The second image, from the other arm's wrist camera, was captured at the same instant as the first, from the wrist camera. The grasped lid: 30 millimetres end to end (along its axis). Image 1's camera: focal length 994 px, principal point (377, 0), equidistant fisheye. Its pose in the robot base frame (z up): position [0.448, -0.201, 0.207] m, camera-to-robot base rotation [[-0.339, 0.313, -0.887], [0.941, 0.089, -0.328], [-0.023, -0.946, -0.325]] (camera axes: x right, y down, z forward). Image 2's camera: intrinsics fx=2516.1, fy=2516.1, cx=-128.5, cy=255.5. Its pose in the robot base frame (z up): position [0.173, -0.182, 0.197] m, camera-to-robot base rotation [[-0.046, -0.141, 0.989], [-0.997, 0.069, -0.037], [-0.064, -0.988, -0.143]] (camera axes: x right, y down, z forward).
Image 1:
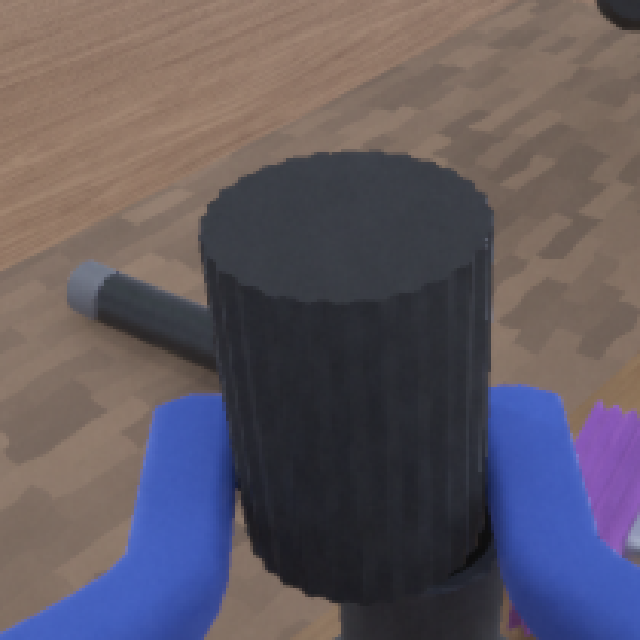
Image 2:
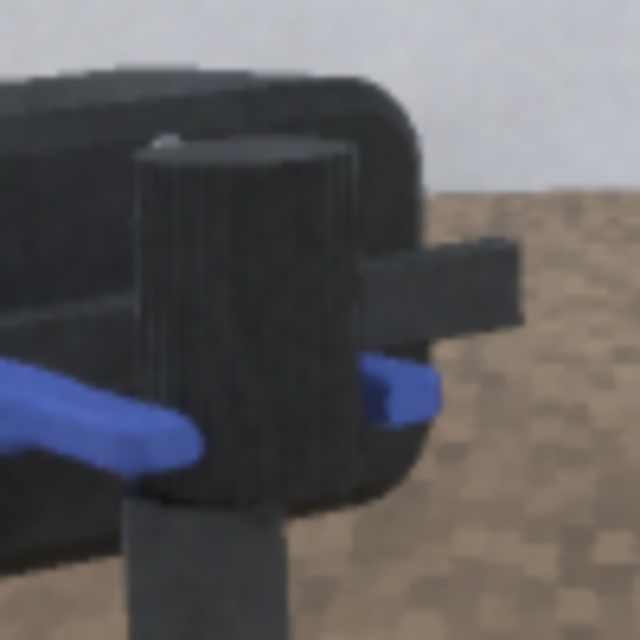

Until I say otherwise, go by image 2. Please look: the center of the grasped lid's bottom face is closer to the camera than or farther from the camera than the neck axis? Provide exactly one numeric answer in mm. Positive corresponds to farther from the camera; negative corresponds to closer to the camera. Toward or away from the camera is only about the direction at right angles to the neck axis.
1.5
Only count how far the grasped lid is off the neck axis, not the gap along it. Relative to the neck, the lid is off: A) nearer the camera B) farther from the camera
B
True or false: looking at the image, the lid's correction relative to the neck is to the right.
False
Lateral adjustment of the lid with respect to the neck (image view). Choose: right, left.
Left
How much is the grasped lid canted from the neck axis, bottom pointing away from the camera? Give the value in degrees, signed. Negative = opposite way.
0
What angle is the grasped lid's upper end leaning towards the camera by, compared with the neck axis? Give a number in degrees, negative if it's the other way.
0
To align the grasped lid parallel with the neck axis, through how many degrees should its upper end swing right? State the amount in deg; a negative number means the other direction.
-1
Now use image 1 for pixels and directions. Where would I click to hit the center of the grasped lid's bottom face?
(364, 513)
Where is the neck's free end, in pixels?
(421, 526)
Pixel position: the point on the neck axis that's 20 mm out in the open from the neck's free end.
(421, 348)
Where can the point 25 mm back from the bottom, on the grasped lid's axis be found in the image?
(349, 276)
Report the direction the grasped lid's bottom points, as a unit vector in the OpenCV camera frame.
[0.04, 0.95, 0.32]
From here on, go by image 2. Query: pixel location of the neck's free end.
(201, 489)
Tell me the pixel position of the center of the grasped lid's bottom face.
(252, 477)
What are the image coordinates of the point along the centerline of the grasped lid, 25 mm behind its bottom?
(244, 205)
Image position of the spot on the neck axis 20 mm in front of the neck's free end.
(191, 272)
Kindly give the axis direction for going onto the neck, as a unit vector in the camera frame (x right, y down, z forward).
[0.06, 0.99, 0.14]
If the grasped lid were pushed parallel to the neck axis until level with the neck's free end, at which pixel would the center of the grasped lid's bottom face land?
(252, 484)
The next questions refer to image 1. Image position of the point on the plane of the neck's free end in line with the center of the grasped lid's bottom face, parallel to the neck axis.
(364, 518)
